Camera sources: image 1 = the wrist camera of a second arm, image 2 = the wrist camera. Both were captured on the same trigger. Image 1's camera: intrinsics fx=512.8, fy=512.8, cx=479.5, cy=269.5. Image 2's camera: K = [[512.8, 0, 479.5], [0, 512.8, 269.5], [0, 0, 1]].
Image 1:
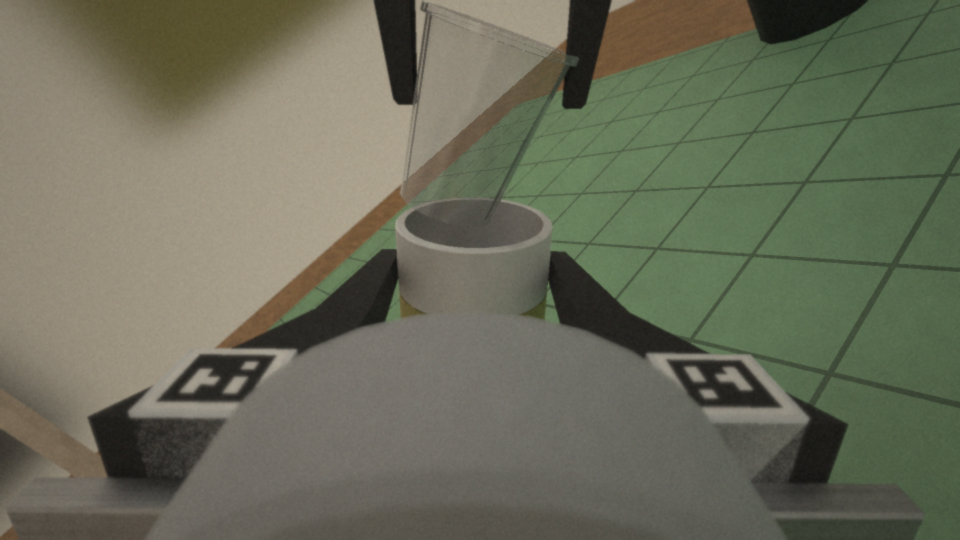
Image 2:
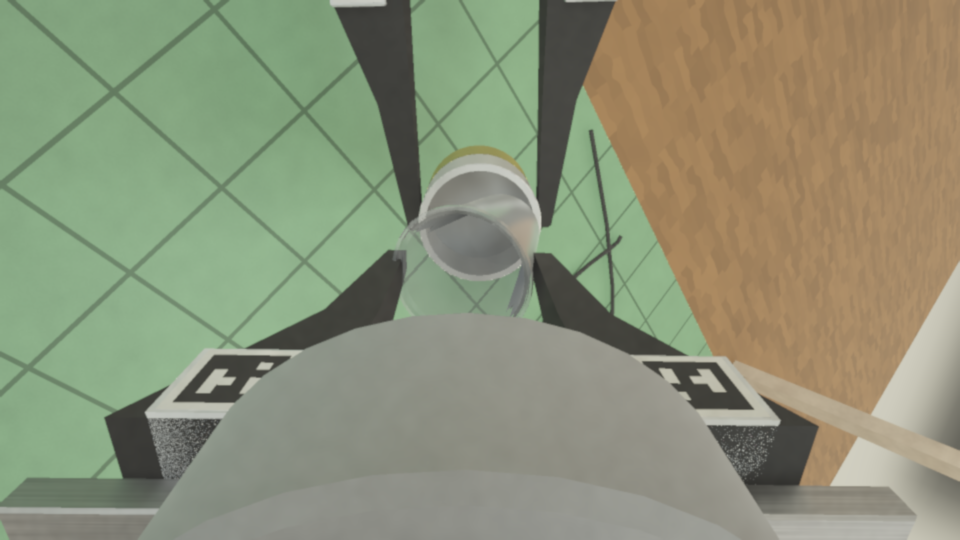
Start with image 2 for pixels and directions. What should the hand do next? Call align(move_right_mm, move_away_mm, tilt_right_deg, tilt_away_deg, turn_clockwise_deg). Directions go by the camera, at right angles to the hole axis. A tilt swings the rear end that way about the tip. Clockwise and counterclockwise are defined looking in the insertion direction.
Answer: align(-8.0, -1.8, 17, 3, 0)
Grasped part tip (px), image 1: [446, 204]
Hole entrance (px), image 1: [474, 220]
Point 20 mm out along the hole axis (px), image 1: [475, 153]
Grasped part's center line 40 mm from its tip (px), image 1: [490, 66]
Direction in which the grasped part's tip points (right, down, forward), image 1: [-0.31, 0.84, 0.43]
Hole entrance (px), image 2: [479, 225]
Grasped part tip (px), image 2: [502, 231]
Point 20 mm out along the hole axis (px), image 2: [480, 242]
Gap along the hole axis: 4.6 mm
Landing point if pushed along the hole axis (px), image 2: [501, 227]
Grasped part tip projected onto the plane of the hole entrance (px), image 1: [446, 219]

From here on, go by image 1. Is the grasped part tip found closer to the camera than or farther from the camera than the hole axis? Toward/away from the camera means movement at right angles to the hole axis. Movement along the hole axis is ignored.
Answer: Farther

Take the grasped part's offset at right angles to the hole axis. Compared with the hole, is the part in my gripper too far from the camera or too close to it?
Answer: It's too far from the camera.

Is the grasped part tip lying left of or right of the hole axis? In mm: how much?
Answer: Left, 8.1 mm

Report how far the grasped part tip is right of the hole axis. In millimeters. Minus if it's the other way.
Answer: -8.1
